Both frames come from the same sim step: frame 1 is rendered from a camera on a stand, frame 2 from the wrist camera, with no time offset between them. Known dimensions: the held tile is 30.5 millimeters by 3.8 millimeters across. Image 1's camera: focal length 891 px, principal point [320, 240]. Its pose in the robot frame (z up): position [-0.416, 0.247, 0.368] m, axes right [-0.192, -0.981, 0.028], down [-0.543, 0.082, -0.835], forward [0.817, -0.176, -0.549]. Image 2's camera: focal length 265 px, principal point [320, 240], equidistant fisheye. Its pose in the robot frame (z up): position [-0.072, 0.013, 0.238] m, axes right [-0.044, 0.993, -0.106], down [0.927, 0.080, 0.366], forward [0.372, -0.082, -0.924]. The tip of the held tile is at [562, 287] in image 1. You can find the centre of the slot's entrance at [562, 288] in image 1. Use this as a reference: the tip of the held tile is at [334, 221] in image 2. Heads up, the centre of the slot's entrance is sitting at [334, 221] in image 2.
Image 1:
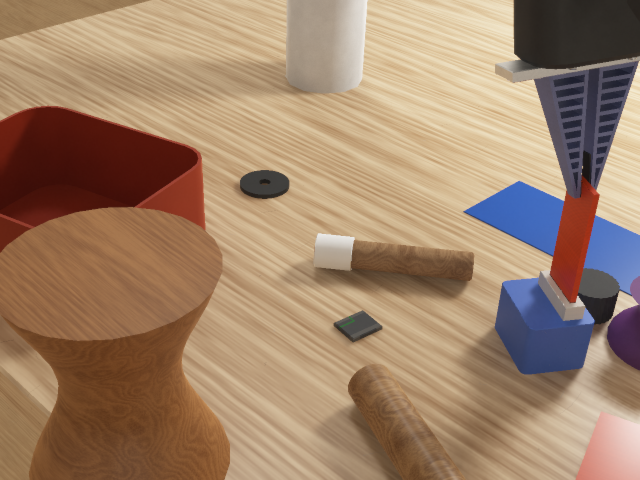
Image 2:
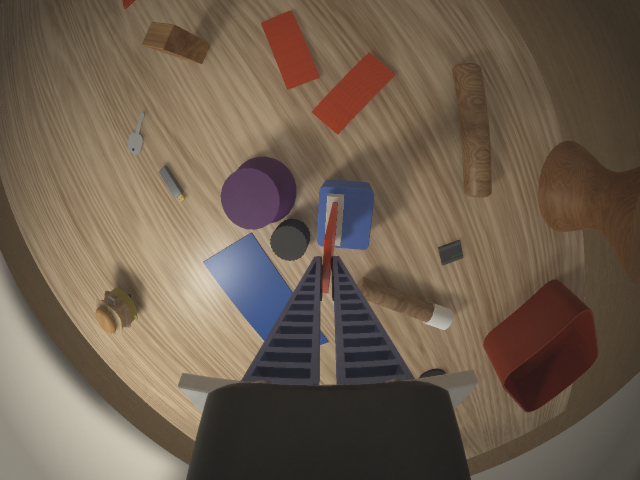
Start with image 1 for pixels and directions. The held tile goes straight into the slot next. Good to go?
Yes. It's lined up and straight, so guide it straight in.
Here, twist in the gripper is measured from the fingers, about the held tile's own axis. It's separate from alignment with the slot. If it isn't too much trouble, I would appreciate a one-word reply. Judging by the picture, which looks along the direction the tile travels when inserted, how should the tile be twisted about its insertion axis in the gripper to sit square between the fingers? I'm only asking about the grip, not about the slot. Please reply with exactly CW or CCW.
CCW
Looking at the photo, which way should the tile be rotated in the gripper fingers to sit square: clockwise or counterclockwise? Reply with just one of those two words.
counterclockwise
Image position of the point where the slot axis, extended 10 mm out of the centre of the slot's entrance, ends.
[565, 274]
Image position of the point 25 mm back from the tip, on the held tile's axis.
[569, 254]
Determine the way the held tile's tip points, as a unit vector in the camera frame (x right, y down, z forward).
[-0.02, 0.84, 0.55]
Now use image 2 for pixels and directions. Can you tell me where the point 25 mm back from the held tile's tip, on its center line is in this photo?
[332, 232]
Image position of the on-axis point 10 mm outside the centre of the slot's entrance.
[333, 225]
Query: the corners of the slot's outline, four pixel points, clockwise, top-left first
[332, 201], [338, 202], [335, 240], [330, 240]
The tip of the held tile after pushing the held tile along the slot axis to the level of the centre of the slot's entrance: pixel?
[334, 221]
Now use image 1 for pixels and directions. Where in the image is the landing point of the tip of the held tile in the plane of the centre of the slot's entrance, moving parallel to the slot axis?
[562, 288]
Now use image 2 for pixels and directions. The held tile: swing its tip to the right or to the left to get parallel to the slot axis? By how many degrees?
0°
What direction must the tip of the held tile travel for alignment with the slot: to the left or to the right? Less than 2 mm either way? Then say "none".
none
